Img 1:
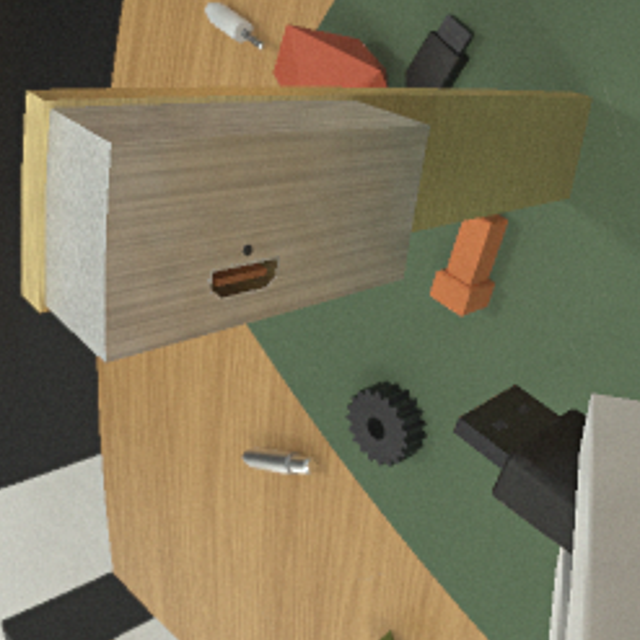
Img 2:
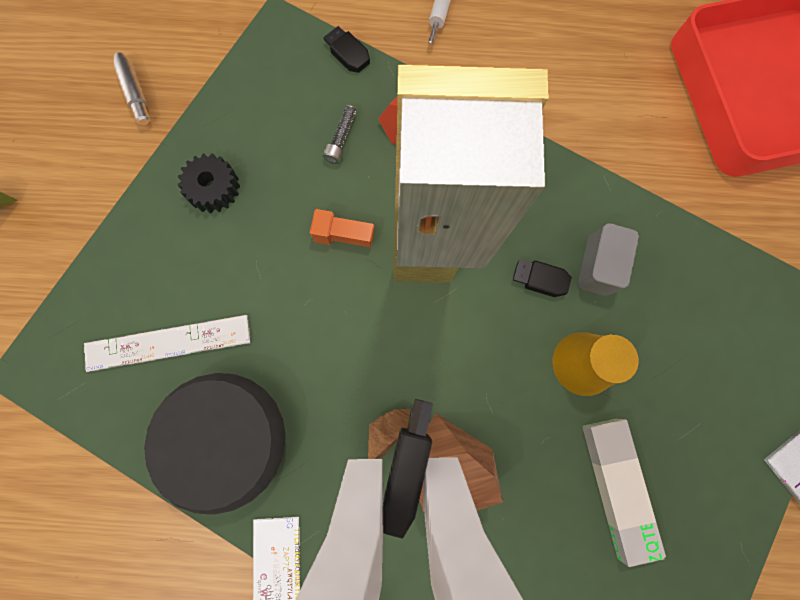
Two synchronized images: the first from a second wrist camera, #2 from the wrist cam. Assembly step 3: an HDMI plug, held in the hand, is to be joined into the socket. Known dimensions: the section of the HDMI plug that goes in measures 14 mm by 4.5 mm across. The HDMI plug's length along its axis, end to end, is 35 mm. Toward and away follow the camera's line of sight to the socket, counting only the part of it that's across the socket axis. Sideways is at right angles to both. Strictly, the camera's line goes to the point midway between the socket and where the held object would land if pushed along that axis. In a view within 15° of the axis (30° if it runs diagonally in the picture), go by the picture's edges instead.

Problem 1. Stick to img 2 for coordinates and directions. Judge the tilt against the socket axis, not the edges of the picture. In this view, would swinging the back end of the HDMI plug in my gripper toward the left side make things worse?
Yes
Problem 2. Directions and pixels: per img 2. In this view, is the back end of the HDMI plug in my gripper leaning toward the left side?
Yes
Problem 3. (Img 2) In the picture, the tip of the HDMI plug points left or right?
right
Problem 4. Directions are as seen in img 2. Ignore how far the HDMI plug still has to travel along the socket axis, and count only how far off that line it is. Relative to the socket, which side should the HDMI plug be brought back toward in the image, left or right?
Right
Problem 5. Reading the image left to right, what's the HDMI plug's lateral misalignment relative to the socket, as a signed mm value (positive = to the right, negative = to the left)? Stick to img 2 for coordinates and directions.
-0.6 mm
